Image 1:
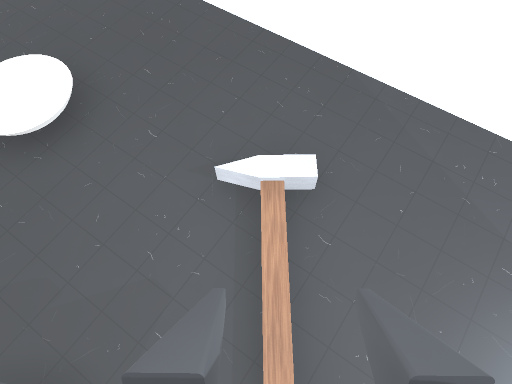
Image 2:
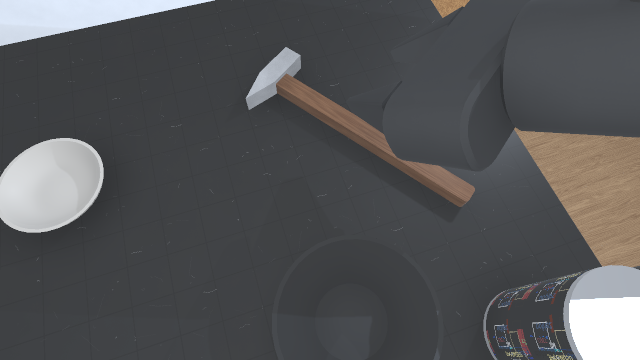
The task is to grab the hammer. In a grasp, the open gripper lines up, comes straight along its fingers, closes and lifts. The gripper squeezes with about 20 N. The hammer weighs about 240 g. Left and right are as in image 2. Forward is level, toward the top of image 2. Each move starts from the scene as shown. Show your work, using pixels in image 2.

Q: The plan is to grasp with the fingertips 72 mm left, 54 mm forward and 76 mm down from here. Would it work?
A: Open fingertips: [274, 102] and [309, 67]
Their height above the table: 9 mm
Way in: clear.
The fingers overlap it by 17 mm from their tips.
Width at the pads: 17 mm
Once gripped, the pads press on it head-on.
Weight: about 240 g
Center of mass: [289, 84]
The pads can hold that.
Answer: Yes.

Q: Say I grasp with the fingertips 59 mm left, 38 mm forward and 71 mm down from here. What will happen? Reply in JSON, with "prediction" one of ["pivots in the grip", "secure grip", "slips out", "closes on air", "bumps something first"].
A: Open fingertips: [286, 113] and [322, 75]
Their height above the table: 14 mm
Way in: clear.
The fingers overlap it by 9 mm from their tips.
Width at the pads: 18 mm
Once gripped, the pads press on it head-on.
Weight: about 240 g
Center of mass: [289, 84]
The pads can hold that.
Answer: {"prediction": "secure grip"}

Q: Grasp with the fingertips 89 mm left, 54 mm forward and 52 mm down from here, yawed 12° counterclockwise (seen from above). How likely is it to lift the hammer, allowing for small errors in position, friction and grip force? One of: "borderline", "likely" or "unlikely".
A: Open fingertips: [261, 91] and [289, 49]
Their height above the table: 32 mm
Way in: clear.
Between the pads: nothing. They close 12 mm short of it.
Answer: unlikely

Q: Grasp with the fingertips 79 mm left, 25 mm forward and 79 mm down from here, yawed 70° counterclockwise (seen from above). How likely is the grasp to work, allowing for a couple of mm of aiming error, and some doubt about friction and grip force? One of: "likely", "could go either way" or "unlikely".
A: Open fingertips: [271, 88] and [301, 129]
Their height above the table: 6 mm
Way in: a finger hits the hammer at [289, 66].
Answer: unlikely

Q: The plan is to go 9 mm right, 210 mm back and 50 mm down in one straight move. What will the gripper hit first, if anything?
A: Path of the gripper's tip: [372, 78] to [391, 356]
Height above the table: 84 mm to 35 mm
After 116 mm, the body of the gripper hits the can at [573, 310].
Answer: The can

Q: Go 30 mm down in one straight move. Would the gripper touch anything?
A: Path of the gripper's tip: [372, 78] to [367, 100]
Height above the table: 84 mm to 54 mm
Nothing is in the way.
Answer: No.

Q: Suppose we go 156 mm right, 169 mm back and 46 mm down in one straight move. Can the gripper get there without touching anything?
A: Path of the gripper's tip: [372, 78] to [579, 296]
Height above the table: 84 mm to 39 mm
After 100 mm, the body of the gripper hits the can at [577, 283].
Answer: No.

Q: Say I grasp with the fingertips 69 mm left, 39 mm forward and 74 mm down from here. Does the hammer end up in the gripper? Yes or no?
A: Open fingertips: [277, 114] and [313, 77]
Their height above the table: 10 mm
Way in: clear.
The fingers overlap it by 14 mm from their tips.
Width at the pads: 18 mm
Once gripped, the pads press on it head-on.
Weight: about 240 g
Center of mass: [289, 84]
The pads can hold that.
Answer: Yes
